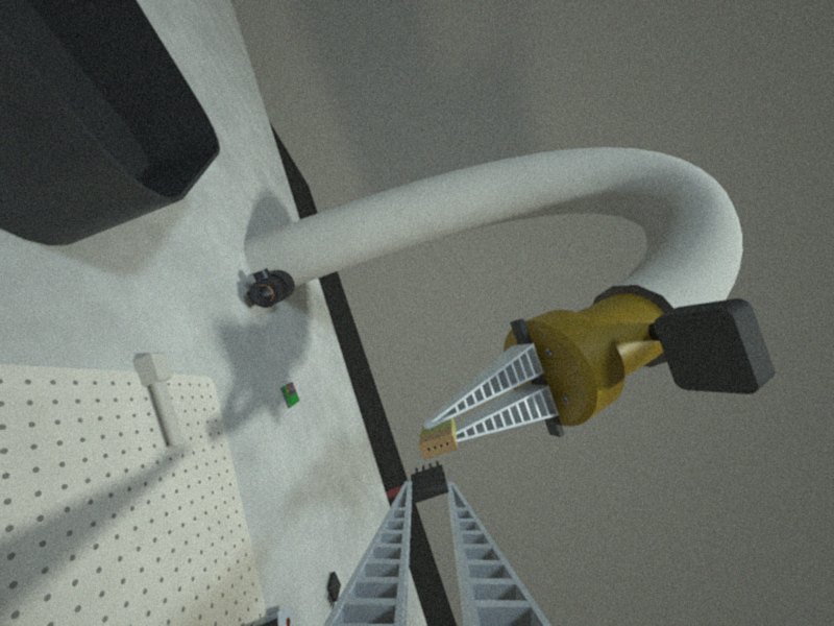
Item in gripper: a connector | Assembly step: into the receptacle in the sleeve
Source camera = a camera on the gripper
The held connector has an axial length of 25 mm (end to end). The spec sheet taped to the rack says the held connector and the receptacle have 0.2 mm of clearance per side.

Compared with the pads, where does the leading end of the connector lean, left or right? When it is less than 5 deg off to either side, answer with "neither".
neither

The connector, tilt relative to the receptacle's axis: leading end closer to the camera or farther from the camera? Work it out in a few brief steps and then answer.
If it were straight, the connector would be seen about 26° from end-on
It's seen about 24° from end-on
Its tail end leans 26 - 24 = 2° closer to the camera, so its leading end points farther from the camera
Answer: farther

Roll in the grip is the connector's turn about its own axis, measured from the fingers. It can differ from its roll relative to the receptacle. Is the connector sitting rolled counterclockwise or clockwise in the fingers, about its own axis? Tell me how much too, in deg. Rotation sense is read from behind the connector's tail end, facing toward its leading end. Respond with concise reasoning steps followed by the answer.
Across its leading end, its midline runs from (415, 469) to (438, 461)
Square in the fingers, that would run from (414, 465) to (438, 465)
So it's rolled about 17° counterclockwise
Answer: 17 deg counterclockwise

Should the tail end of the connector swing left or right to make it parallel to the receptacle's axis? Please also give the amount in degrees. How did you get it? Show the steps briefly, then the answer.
Leading end at (426, 465)
20 mm back along its center line: (429, 486)
If it were straight, that would be at (423, 488)
The difference has a component of 5.4 px right
At about 2.37 px/mm, that's 5.4 / 2.37 = 2.3 mm
Its tail end leans asin(2.3 / 20) = 7° that way, so its leading end points left
Answer: 7 deg left

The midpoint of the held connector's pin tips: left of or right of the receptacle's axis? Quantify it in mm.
4.6 mm left

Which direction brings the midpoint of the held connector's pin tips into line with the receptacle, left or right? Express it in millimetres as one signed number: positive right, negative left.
4.6

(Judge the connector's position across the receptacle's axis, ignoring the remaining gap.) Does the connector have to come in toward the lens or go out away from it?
in

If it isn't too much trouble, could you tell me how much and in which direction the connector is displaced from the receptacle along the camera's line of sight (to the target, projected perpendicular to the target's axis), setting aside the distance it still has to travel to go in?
2.2 mm away from the camera
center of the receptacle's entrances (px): (437, 446)
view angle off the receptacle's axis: 23 deg
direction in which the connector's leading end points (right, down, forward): [0.00, 0.01, 1.00]
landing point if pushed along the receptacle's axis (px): (428, 449)
